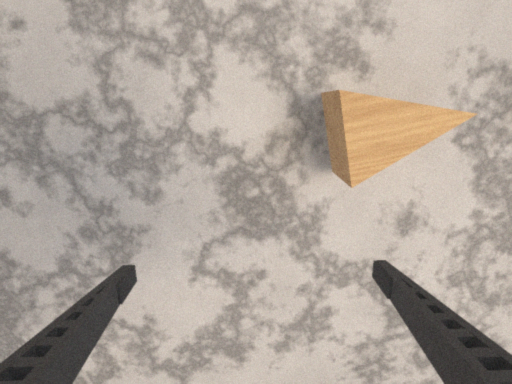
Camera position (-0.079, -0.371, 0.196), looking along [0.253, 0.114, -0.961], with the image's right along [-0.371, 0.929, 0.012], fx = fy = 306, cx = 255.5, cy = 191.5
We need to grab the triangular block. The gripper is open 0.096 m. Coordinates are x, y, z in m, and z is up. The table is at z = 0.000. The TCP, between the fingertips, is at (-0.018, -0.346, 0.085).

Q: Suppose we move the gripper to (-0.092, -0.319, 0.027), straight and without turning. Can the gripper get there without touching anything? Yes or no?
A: No

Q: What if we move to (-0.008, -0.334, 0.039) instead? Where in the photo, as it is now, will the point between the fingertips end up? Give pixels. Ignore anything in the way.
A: (267, 248)

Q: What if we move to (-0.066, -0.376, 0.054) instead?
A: (231, 126)

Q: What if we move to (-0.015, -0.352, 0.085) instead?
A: (237, 273)

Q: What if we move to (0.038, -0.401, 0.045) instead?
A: (126, 284)
